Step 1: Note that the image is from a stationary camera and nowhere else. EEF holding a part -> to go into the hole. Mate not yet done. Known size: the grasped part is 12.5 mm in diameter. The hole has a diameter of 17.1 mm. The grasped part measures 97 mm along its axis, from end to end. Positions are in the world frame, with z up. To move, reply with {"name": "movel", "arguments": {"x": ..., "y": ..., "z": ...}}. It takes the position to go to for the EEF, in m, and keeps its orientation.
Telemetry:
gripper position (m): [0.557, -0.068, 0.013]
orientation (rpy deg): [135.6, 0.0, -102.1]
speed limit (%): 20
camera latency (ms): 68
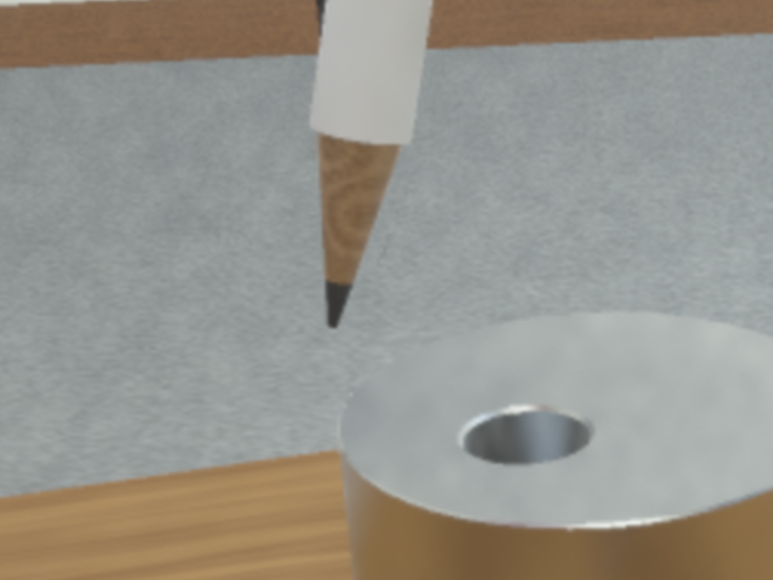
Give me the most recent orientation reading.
[135.6, 0.0, -102.1]

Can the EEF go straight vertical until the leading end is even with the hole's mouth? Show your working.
Now at [0.557, -0.068, 0.013]
Move by [0.000, 0.000, -0.020]
x: 0.557 + 0.000 = 0.557
y: -0.068 + 0.000 = -0.068
z: 0.013 - 0.020 = -0.007
So: {"name": "movel", "arguments": {"x": 0.557, "y": -0.068, "z": -0.007}}
